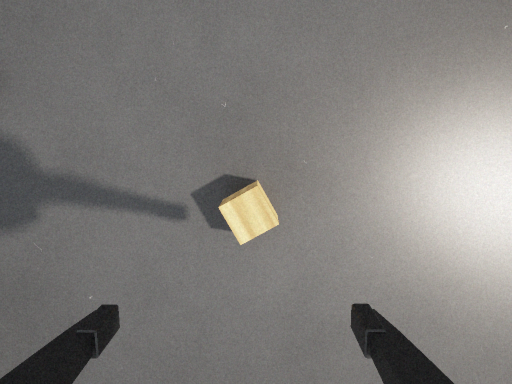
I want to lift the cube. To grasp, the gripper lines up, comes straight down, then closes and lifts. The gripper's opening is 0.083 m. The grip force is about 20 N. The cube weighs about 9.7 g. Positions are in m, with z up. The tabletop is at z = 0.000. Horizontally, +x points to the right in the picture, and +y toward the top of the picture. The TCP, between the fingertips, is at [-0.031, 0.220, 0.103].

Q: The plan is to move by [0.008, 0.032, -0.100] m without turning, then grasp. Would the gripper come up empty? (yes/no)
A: yes

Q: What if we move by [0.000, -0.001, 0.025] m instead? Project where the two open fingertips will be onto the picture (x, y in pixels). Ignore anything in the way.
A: [86, 361] and [371, 361]

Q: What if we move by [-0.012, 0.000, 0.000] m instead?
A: [87, 316] and [317, 315]
